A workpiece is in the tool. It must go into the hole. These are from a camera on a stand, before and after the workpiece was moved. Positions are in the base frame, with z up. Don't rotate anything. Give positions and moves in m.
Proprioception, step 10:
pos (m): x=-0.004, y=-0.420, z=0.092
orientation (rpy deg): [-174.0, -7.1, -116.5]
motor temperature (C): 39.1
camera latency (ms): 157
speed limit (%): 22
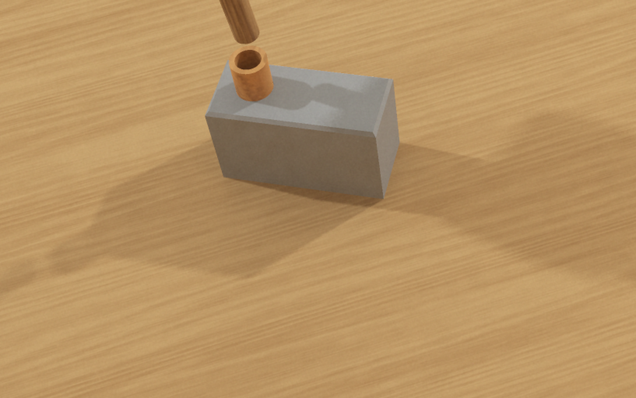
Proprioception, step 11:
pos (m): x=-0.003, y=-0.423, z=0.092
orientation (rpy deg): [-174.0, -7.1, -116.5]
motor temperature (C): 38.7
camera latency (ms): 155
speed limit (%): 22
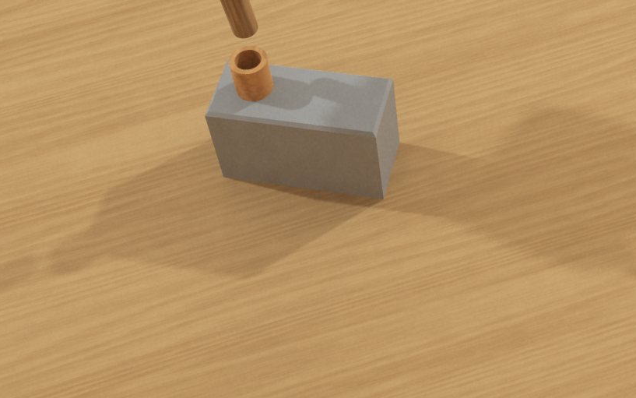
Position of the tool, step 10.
x=-0.004, y=-0.420, z=0.092
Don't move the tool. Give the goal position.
x=-0.003, y=-0.423, z=0.092
